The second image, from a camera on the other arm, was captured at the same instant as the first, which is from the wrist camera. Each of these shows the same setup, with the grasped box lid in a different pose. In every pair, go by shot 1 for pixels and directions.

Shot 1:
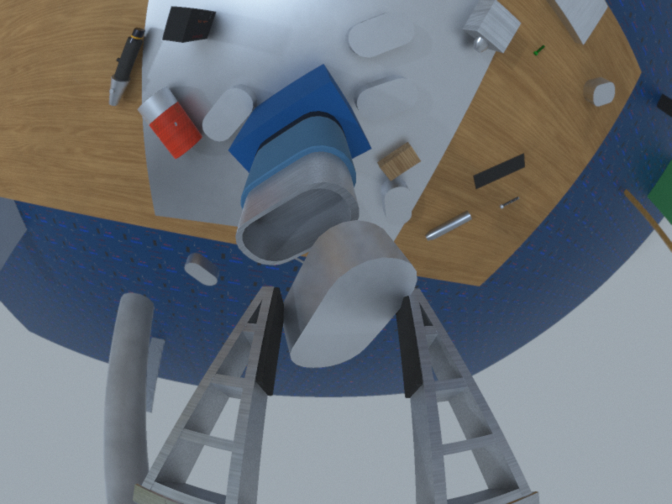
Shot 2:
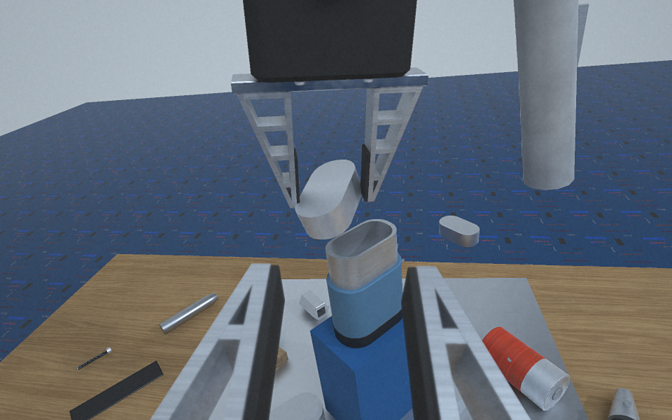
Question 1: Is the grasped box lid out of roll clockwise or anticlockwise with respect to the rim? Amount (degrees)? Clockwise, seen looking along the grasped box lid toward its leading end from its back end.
30 degrees anticlockwise
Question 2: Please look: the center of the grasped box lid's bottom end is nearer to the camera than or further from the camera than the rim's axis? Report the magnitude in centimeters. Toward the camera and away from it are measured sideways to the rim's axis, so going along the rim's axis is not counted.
1.1 cm further

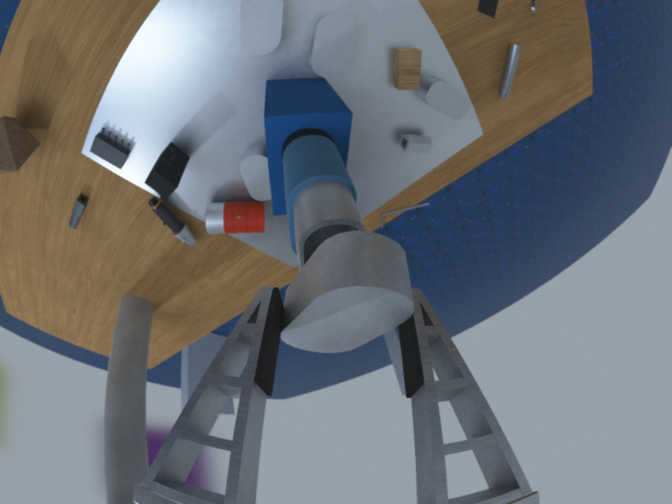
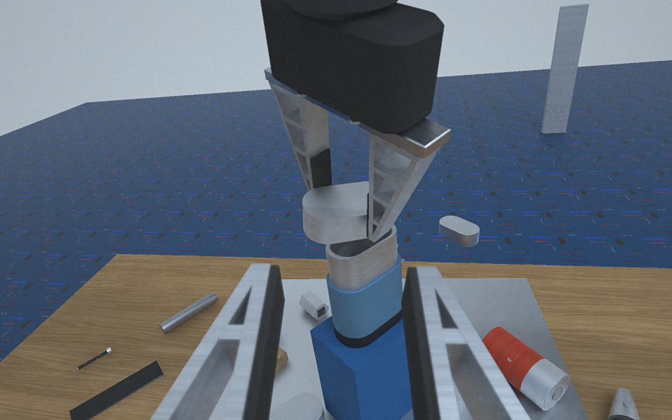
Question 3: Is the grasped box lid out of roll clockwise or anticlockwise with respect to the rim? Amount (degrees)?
25 degrees clockwise
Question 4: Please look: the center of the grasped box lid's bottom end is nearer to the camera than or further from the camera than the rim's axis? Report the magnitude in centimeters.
1.0 cm nearer

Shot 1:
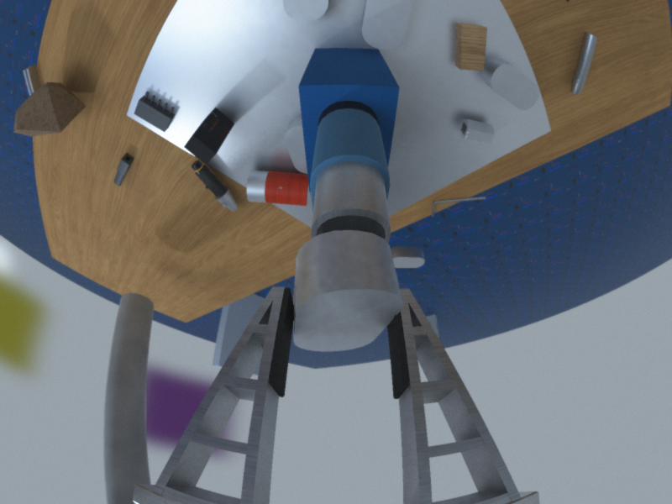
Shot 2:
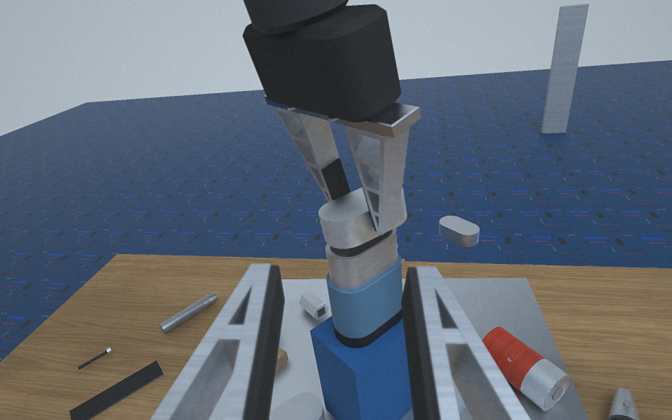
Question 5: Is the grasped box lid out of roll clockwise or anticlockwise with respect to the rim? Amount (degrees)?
10 degrees clockwise
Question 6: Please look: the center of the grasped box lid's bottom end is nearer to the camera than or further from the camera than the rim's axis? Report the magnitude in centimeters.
0.1 cm further
